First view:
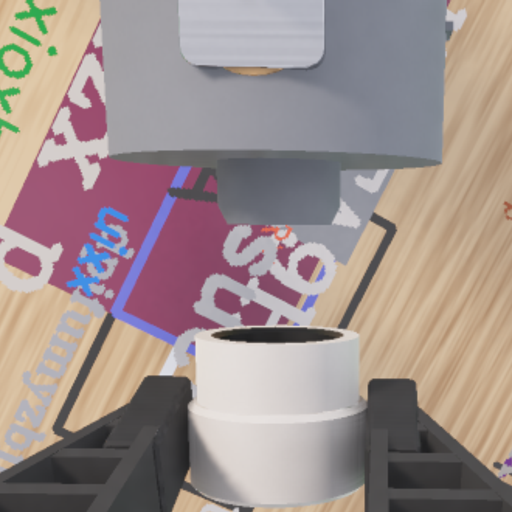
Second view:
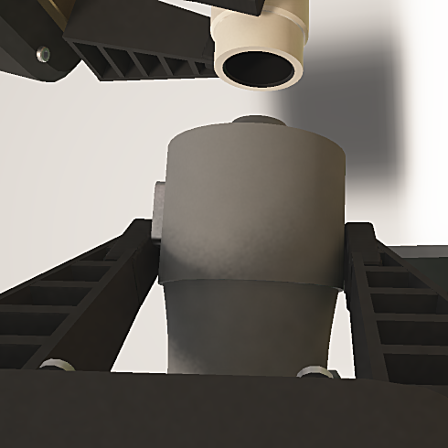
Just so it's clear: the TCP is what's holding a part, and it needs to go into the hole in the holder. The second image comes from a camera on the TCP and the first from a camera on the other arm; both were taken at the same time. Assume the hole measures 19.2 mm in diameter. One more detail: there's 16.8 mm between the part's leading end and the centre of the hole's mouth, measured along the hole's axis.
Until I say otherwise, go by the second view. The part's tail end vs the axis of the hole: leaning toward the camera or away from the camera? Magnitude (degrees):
0°

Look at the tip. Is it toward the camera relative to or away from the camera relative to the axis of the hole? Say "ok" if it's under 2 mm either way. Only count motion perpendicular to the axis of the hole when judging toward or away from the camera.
ok

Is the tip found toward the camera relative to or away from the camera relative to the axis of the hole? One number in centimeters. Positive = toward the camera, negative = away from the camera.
0.0
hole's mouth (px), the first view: (277, 334)
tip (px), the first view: (279, 224)
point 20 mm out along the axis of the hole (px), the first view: (276, 202)
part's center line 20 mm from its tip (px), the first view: (277, 85)
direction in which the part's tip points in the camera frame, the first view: [-0.01, 0.97, 0.23]
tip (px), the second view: (259, 126)
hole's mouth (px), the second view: (258, 70)
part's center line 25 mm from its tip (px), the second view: (255, 212)
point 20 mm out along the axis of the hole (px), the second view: (256, 136)
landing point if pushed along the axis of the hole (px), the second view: (260, 71)
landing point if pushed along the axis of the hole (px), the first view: (281, 334)
